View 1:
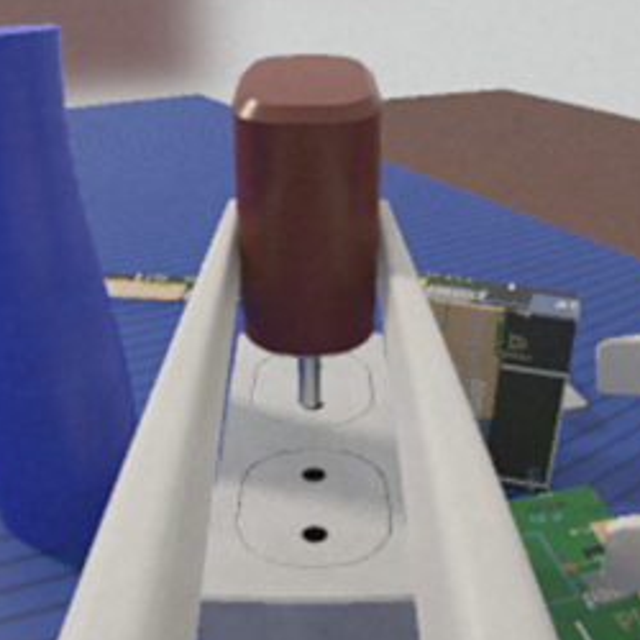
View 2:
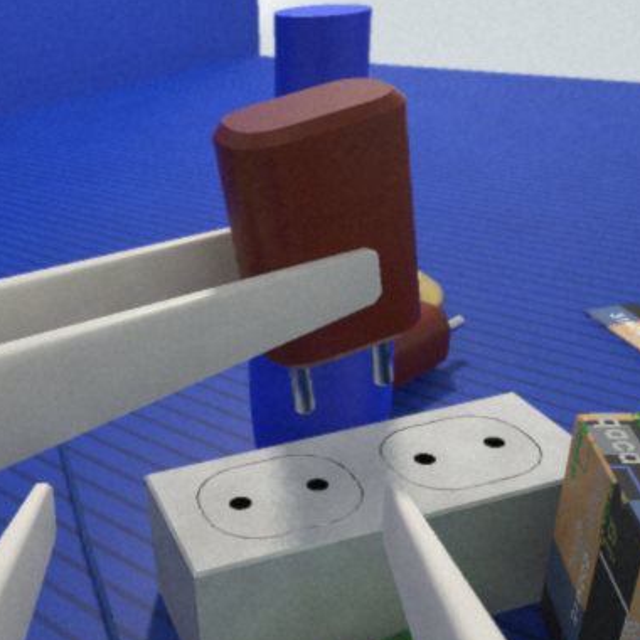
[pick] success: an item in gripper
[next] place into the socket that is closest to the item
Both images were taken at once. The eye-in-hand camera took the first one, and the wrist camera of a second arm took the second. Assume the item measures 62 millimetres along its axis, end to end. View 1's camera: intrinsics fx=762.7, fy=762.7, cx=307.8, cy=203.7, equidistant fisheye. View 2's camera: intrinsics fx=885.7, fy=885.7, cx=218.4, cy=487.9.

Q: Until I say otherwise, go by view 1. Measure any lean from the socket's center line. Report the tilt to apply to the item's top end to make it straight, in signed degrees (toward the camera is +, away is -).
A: -8°
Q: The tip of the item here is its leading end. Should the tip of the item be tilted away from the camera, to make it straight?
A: No
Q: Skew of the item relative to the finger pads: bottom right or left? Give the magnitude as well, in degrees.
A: 0 degrees
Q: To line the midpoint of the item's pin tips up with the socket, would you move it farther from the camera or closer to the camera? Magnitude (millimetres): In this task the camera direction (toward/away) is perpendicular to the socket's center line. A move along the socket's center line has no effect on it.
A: 16.4 mm closer
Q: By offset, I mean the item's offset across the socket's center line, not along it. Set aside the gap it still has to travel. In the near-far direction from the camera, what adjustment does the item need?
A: Move it nearer the camera.
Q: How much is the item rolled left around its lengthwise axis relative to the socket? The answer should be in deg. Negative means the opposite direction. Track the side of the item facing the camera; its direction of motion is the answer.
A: 0
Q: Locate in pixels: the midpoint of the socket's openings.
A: (314, 503)
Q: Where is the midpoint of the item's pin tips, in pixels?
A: (309, 372)
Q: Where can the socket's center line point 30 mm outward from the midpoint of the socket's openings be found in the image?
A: (314, 376)
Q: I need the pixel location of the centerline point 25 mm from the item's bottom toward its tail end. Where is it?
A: (308, 267)
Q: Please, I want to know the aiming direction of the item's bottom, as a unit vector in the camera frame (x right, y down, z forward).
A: [0.01, 0.90, 0.43]
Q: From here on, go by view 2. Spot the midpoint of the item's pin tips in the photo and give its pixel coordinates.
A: (344, 395)
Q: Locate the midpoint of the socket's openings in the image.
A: (279, 493)
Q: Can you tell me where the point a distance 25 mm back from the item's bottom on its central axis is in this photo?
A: (330, 292)
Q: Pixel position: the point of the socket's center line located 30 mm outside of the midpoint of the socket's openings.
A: (276, 376)
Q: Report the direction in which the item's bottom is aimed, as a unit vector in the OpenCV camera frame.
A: [0.20, 0.79, 0.58]
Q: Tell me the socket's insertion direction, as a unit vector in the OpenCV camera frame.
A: [0.06, 0.83, 0.56]
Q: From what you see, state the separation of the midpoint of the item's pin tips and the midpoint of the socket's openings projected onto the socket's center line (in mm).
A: 21.3
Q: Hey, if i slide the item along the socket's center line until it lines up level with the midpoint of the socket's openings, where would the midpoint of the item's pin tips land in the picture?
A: (342, 476)
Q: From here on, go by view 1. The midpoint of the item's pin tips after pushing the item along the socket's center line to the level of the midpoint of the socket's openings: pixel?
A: (309, 455)
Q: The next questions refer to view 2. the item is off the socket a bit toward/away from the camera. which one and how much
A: away, 7.4 mm
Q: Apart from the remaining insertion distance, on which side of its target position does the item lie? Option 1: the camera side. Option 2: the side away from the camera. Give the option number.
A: 2
